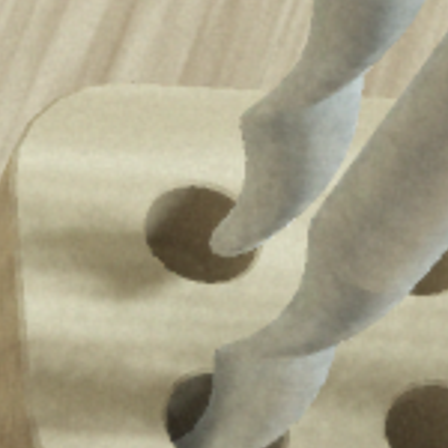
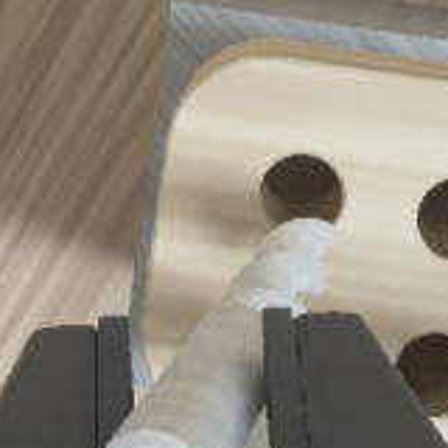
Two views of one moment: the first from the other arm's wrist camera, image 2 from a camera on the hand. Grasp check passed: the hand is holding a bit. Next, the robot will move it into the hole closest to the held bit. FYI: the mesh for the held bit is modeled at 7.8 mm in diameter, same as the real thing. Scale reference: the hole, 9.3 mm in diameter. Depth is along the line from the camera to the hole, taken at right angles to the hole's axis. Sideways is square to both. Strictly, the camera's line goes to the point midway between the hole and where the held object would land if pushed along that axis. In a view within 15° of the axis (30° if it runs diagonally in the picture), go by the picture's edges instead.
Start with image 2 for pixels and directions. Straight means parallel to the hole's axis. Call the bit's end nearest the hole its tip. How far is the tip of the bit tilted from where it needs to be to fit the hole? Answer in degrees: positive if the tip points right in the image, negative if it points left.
+6.3°
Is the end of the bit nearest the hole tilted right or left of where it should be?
right
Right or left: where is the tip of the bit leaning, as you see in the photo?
right
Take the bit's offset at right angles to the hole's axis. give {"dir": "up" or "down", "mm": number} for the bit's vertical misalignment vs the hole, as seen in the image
{"dir": "down", "mm": 4}
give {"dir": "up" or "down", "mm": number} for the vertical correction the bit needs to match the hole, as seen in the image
{"dir": "up", "mm": 4}
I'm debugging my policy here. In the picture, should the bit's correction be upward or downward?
Upward
